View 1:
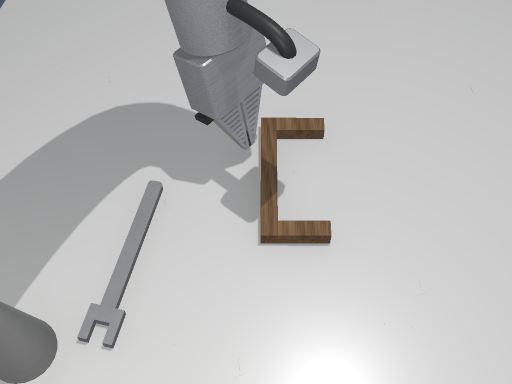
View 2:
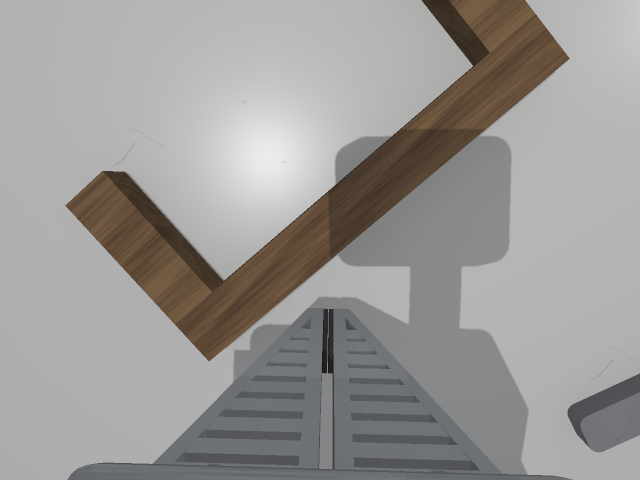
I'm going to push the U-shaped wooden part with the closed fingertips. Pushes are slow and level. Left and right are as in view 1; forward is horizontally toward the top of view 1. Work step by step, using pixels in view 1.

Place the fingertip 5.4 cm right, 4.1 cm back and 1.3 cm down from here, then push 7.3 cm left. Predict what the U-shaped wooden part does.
Center of mass: (282, 177)
Path: (302, 186) to (228, 185)
Looking along the push, its line passes 0.9 cm left of the center of mass.
Pushing on the left turns it clockwise.
Answer: It slides, and turns clockwise by about 30° (seen from above).
